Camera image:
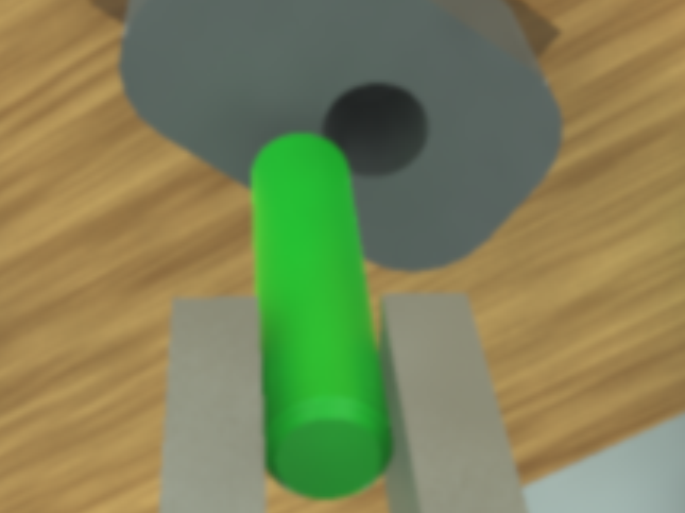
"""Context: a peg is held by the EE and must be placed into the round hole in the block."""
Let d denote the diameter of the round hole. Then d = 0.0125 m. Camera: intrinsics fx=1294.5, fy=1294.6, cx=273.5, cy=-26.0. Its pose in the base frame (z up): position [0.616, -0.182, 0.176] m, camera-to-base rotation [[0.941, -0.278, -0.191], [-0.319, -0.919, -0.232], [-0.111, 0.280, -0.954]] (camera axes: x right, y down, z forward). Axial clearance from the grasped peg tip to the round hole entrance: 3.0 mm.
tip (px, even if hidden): (299,170)
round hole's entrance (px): (375,130)
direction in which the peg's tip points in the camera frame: [-0.03, -0.38, 0.92]
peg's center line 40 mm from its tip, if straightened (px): (324,414)
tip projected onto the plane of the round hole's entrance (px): (298,156)
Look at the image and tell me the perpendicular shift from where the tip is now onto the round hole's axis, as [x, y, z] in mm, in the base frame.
[9.5, 0.3, -0.9]
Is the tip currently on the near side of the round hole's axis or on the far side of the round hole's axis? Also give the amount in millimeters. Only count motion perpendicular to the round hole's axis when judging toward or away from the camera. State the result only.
far side, 1.9 mm
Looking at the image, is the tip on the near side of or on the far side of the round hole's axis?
far side
